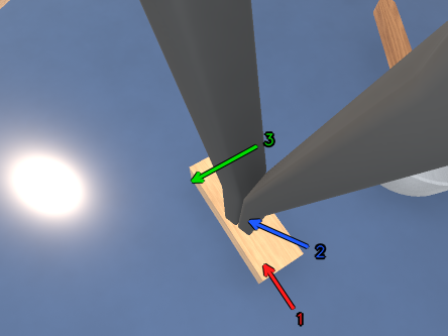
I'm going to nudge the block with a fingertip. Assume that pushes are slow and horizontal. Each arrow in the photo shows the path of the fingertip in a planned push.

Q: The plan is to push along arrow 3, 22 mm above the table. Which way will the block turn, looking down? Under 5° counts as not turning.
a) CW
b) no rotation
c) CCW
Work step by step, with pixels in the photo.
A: The push goes from [256, 146] to [193, 180].
In the photo, it goes mostly left.
The center of mass is at [241, 212].
The push's line passes above the center of mass.
Pushing left, above the center of mass, turns it counterclockwise.
Answer: c
